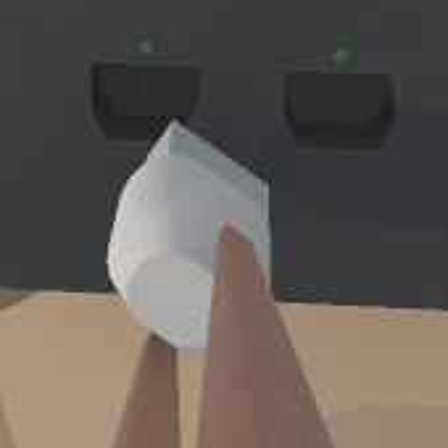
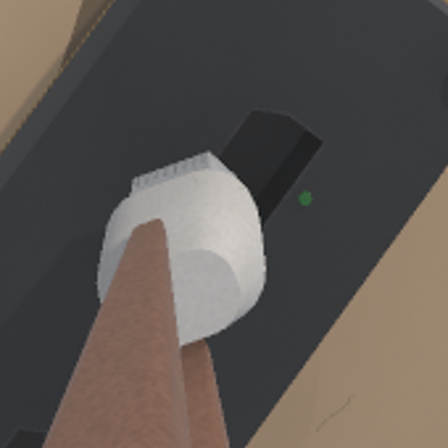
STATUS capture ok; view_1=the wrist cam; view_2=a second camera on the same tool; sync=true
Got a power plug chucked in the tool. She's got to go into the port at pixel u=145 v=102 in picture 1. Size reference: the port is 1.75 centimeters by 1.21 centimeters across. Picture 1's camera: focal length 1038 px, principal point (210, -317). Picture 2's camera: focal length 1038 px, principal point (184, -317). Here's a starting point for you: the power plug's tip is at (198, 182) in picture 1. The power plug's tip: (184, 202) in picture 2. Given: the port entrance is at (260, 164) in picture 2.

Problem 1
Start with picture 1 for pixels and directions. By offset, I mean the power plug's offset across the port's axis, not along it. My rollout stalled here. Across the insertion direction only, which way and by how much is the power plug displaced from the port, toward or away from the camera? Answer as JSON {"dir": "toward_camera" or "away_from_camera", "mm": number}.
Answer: {"dir": "away_from_camera", "mm": 7}
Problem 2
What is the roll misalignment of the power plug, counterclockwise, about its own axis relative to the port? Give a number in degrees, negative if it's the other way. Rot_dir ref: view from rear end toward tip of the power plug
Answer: -33
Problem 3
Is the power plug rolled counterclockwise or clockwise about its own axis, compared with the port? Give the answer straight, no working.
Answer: clockwise
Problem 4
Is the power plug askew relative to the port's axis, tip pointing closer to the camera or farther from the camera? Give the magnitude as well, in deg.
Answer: 3 deg closer
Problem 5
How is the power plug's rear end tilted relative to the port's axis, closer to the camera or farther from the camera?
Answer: farther
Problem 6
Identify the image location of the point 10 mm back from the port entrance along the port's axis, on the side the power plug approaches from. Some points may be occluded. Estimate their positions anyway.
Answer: (138, 130)
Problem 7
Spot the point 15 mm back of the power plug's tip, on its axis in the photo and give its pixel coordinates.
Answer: (192, 242)
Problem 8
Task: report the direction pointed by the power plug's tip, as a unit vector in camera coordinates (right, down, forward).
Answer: [0.05, -0.06, 1.00]
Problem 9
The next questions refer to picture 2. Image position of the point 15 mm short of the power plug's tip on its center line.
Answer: (182, 249)
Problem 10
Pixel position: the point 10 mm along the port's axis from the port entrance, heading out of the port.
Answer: (266, 192)
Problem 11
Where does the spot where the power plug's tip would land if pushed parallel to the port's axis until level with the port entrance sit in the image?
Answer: (183, 179)
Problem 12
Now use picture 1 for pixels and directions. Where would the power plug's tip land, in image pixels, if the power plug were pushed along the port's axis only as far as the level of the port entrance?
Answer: (201, 158)
